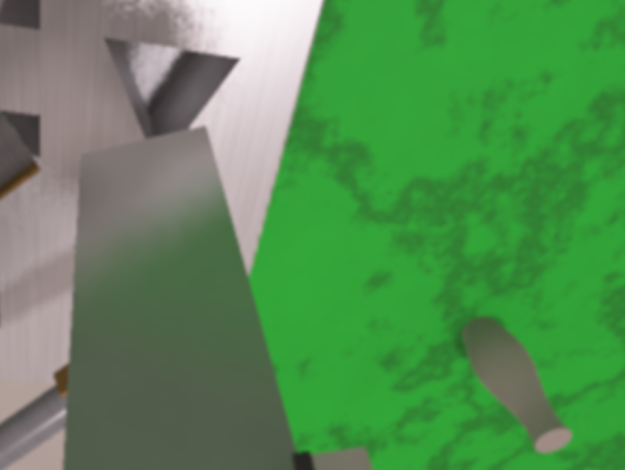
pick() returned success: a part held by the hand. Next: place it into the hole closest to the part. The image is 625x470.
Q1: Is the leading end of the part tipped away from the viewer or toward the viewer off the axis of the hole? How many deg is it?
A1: 0.4° toward

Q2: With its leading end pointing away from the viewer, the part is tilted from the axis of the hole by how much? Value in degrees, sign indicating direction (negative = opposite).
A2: -0.4

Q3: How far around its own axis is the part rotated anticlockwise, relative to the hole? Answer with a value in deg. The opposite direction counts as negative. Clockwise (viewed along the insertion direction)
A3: 19.5

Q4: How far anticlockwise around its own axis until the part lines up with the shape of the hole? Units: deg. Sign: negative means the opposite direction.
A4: -19.5

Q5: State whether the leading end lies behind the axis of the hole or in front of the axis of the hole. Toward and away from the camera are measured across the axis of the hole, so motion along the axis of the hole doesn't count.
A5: behind

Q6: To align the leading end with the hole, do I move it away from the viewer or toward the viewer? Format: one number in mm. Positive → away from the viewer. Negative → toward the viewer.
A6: -6.5
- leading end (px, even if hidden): x=150, y=174
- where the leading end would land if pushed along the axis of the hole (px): x=143, y=120
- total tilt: 0.5°
